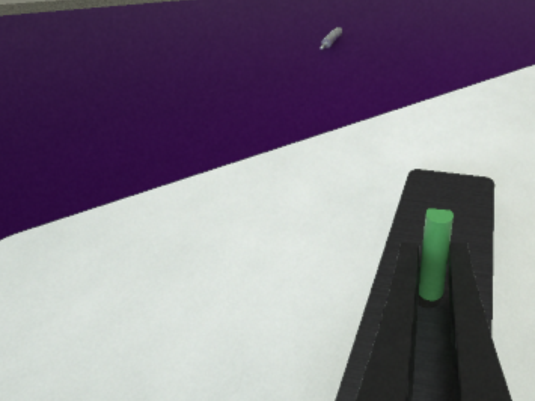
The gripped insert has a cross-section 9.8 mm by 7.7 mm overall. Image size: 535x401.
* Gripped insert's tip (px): (430, 289)
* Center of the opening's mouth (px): (428, 293)
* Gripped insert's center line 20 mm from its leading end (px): (436, 242)
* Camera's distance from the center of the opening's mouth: 17.8 cm
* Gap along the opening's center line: 2.5 mm
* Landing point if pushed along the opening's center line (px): (430, 294)

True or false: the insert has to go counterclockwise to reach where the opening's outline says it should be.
False.

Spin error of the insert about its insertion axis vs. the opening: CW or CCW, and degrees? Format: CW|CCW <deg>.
CCW 9

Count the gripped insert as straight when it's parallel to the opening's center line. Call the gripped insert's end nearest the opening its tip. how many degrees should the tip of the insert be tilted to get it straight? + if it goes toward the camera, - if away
-9°

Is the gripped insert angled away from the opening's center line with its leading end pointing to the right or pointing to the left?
Left
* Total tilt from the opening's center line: 10°
